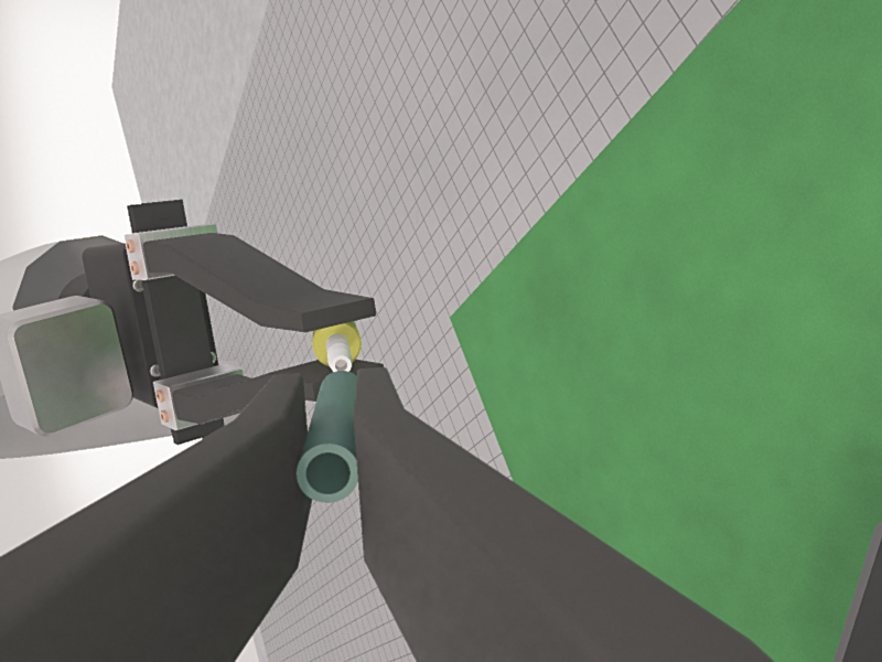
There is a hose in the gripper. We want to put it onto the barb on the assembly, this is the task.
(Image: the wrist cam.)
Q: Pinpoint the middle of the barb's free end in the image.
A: (341, 365)
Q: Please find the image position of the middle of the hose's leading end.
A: (341, 391)
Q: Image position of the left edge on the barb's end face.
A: (331, 365)
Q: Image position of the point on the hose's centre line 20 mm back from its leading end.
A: (337, 417)
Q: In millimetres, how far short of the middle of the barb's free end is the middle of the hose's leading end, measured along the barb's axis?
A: Unclear when looking along the axis: probably 8 to 27 mm. A side view would help.
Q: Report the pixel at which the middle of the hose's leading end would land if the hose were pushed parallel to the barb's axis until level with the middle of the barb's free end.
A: (338, 368)
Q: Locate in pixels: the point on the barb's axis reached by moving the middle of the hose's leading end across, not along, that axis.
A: (345, 387)
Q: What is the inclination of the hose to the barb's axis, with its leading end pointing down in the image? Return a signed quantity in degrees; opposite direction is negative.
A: 0
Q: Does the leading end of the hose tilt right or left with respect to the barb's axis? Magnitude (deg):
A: 5° right
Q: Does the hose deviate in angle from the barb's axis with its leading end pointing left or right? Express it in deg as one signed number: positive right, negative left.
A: 5
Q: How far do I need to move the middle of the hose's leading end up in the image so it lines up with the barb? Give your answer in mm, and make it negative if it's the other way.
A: 0.7
